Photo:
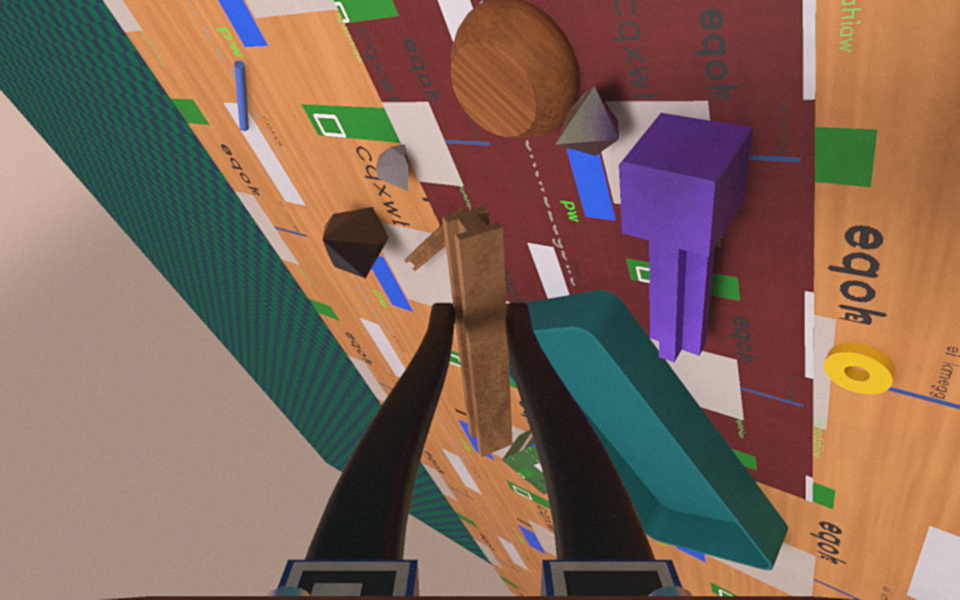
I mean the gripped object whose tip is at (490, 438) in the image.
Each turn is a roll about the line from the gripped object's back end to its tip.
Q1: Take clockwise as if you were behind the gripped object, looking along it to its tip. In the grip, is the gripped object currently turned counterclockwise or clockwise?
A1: Counterclockwise
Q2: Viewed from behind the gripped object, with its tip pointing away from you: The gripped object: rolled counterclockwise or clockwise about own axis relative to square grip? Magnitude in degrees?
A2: 23 degrees counterclockwise
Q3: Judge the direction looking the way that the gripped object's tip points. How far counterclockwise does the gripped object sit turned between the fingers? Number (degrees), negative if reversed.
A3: 23
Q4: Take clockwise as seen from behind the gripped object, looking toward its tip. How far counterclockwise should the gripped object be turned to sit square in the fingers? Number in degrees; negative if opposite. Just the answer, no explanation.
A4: -23
